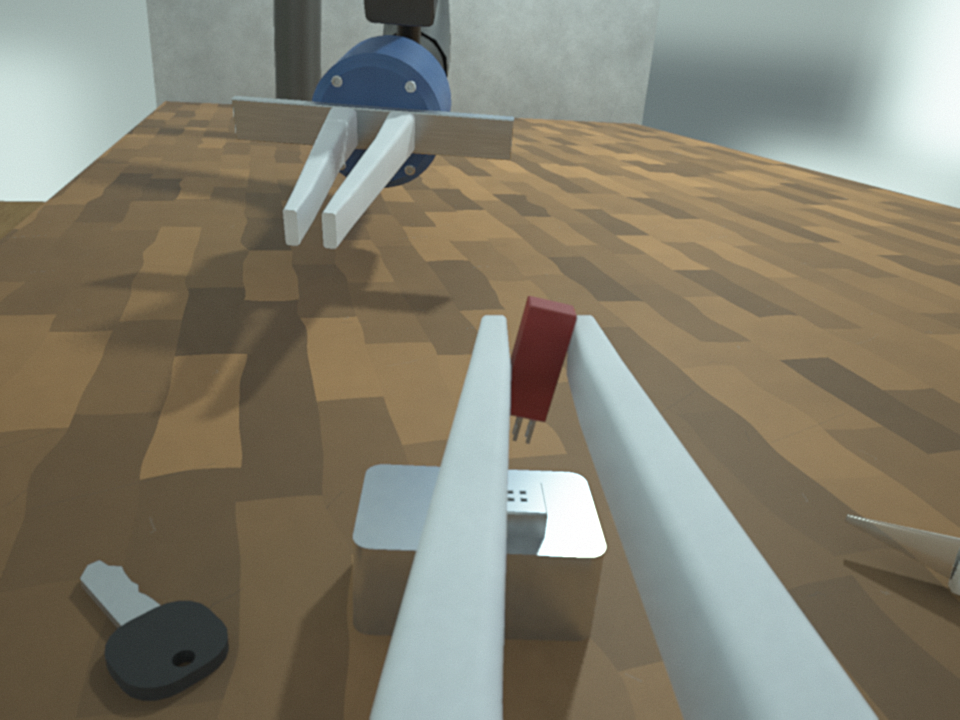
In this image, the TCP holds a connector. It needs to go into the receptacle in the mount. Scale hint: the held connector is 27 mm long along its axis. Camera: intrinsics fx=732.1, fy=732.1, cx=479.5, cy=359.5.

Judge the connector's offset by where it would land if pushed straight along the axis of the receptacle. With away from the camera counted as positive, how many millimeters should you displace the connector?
-0.9 mm
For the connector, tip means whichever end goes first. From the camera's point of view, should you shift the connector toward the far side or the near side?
The near side
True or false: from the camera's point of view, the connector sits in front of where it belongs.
False
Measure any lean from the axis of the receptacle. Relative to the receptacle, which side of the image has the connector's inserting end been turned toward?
Left
